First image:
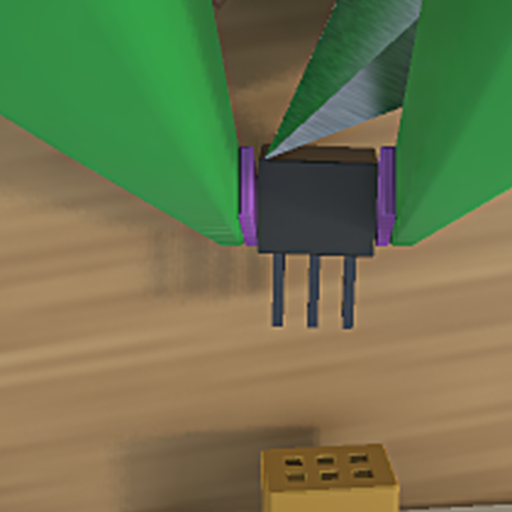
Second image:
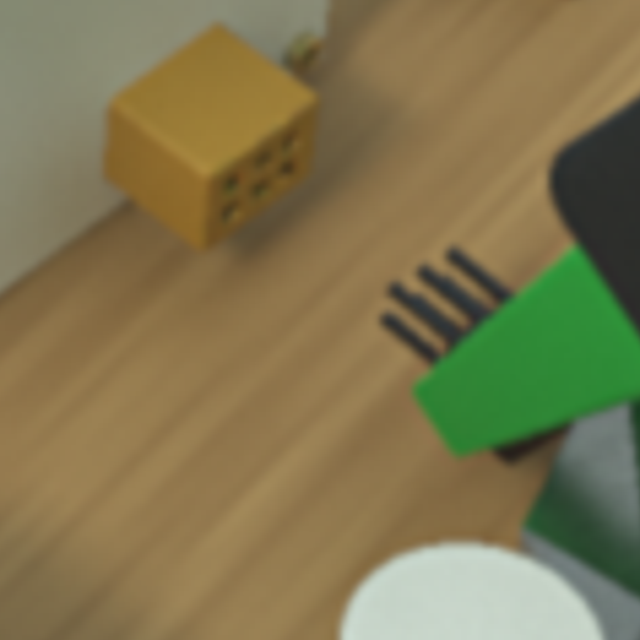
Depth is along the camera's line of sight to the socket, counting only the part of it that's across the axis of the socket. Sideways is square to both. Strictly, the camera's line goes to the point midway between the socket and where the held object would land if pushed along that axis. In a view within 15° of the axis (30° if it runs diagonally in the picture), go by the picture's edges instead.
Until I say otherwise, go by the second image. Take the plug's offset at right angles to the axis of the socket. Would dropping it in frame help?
Yes

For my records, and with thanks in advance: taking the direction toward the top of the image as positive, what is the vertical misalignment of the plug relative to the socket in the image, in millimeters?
+1 mm

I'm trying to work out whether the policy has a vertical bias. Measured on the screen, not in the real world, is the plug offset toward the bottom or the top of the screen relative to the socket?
Top

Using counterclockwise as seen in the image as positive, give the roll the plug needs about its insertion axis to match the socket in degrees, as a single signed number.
6

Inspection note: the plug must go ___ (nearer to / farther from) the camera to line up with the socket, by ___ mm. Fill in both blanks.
Nearer to, 3 mm

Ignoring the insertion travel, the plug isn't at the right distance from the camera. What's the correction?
Bring it closer to the camera.
